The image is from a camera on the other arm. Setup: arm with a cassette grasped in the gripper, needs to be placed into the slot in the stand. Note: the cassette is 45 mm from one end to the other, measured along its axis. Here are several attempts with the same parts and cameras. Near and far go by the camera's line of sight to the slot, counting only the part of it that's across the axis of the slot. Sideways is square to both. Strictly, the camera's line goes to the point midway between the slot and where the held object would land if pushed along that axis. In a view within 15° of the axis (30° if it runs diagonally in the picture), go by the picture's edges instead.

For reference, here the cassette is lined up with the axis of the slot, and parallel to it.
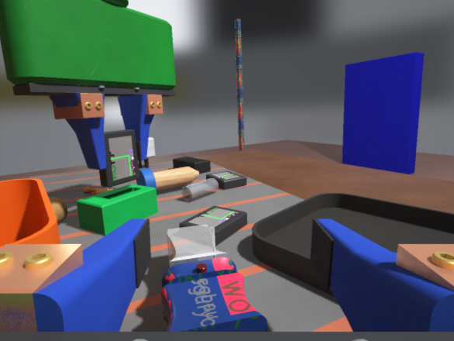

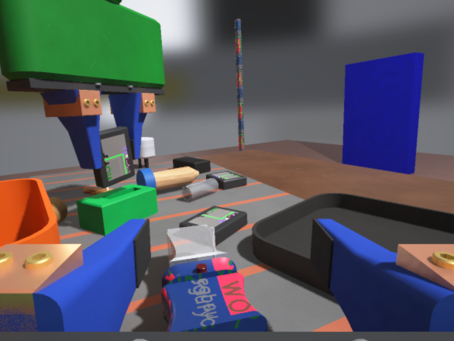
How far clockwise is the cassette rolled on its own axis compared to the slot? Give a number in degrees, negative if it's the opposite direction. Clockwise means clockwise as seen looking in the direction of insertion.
0
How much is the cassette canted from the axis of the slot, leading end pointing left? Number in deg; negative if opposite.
-3
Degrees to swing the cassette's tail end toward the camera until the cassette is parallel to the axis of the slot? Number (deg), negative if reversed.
-6
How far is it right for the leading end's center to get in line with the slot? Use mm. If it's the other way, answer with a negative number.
+3.5
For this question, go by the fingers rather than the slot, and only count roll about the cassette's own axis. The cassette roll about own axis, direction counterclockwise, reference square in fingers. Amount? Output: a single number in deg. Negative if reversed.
-8

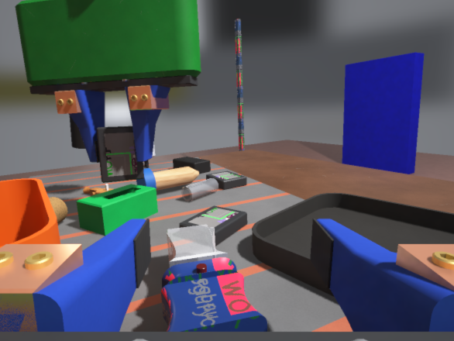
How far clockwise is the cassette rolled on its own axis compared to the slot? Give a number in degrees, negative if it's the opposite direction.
+38
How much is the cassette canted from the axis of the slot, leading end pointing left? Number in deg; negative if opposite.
+1
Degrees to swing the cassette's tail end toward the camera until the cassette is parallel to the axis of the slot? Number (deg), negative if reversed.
+1
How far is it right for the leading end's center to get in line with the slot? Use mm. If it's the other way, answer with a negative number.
-2.0
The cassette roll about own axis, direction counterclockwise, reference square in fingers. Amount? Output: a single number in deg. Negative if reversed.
+29

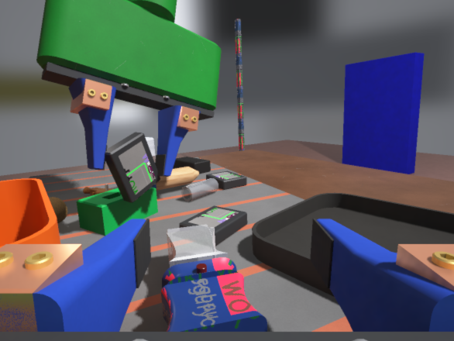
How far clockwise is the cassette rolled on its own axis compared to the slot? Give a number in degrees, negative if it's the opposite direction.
+2
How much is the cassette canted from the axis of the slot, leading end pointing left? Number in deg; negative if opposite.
-15
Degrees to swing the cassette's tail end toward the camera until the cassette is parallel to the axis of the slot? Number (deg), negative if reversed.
-15
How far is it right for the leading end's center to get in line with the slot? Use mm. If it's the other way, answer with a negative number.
-17.2
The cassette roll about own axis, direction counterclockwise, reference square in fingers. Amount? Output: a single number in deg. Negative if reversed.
+22

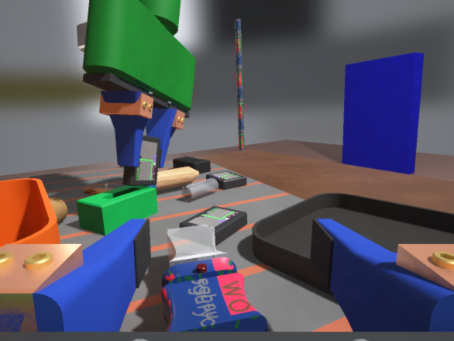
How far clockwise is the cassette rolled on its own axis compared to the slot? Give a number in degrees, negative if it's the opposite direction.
-4
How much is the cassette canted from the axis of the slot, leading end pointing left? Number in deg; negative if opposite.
+11
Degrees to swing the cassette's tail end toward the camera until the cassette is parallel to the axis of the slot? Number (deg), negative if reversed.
+8
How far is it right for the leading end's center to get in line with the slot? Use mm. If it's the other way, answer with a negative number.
-15.9
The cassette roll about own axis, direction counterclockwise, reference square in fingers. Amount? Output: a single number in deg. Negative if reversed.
-11
